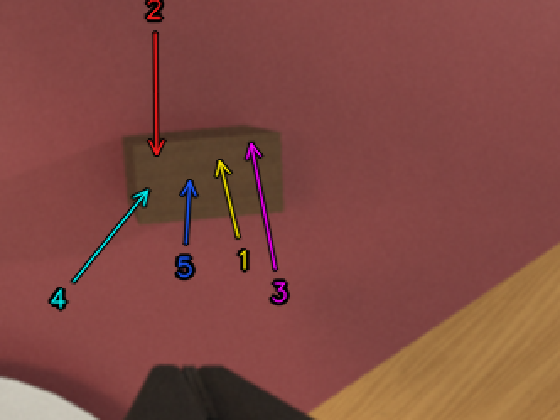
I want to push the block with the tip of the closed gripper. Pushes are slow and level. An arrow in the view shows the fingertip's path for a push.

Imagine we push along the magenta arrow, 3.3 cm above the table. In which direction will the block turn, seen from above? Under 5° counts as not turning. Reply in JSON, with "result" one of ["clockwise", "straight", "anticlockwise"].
{"result": "anticlockwise"}
